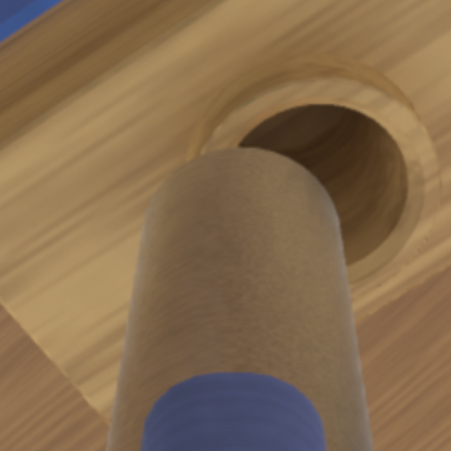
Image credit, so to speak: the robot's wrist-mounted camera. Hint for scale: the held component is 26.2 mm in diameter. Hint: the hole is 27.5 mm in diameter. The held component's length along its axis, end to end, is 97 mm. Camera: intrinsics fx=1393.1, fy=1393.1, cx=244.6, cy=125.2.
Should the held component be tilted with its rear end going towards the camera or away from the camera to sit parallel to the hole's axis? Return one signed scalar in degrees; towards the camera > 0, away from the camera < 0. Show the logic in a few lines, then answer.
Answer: If it were straight, the held component would be seen about 28° from end-on
It's seen about 25° from end-on
Its rear end leans 28 - 25 = 3° towards the camera, so its leading end points away from the camera
Final answer: -3
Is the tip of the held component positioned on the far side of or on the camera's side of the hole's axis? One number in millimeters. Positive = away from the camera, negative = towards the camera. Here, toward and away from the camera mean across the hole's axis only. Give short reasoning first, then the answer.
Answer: Leading end at (241, 239), hole at (317, 197)
Gap along the axis ≈ 15.6 mm
Pushed straight in, it lands at (230, 188)
Its miss has a component of 31.2 px towards the camera
Scale that way ≈ 6.25 px/mm
Offset = 31.2 / 6.25 = 5.0 mm
Final answer: -5.0
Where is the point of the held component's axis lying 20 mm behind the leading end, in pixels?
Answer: (240, 311)
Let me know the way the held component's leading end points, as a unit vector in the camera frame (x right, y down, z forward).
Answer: [0.00, -0.35, 0.94]
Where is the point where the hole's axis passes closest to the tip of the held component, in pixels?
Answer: (334, 248)
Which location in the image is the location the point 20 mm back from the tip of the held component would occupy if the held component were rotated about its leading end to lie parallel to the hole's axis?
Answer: (257, 318)
